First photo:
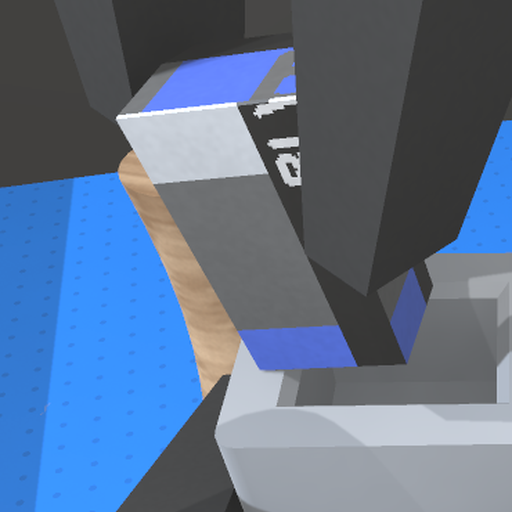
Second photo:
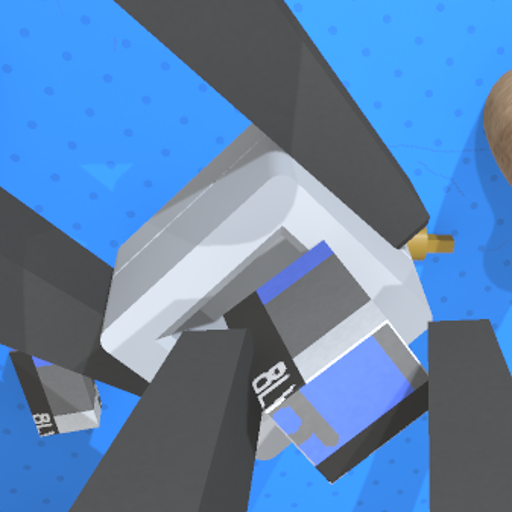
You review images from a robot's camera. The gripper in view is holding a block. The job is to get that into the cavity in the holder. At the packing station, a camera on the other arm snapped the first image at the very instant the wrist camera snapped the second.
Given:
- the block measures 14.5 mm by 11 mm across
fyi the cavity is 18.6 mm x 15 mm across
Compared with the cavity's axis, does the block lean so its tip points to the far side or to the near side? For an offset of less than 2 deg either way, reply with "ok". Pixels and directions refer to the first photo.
Near side

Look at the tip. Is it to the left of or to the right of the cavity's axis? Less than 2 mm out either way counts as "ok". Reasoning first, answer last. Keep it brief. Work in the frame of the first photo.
Tip at (349, 328), cavity at (400, 339)
Gap along the axis ≈ 1.6 mm
Pushed straight in, it lands at (351, 340)
Its miss has a component of 48.6 px left
Scale that way ≈ 10.49 px/mm
Offset = 48.6 / 10.49 = 4.6 mm
Answer: Left

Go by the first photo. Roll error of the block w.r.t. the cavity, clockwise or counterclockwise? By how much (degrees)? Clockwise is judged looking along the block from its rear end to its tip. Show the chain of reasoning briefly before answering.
Across its tip, its midline runs from (279, 331) to (421, 324)
Matched to the cavity, that would run from (276, 340) to (422, 316)
So it's rolled about 9° clockwise
Answer: 9 deg clockwise

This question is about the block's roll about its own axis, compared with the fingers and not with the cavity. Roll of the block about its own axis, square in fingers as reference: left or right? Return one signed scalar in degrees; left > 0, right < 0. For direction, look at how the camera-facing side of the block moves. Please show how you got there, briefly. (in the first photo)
Across its tip, its midline runs from (279, 331) to (421, 324)
Square in the fingers, that would run from (300, 306) to (402, 352)
So it's rolled about 30° right
Answer: -30

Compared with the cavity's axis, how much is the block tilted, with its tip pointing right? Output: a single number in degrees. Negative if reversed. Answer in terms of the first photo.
11

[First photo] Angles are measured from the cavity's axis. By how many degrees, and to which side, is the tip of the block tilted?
11° to the right
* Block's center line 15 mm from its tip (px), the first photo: (288, 195)
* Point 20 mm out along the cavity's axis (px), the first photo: (374, 157)
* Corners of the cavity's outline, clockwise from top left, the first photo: (315, 290), (497, 289), (496, 394), (291, 396)
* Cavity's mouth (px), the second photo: (272, 329)
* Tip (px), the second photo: (301, 310)
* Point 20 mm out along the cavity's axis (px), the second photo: (280, 422)
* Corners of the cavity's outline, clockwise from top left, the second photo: (169, 340), (282, 239), (371, 319), (263, 411)
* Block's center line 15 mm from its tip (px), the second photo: (331, 360)
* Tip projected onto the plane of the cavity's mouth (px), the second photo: (300, 304)

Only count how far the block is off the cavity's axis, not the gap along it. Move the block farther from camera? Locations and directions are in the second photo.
Yes

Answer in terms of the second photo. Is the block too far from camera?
No
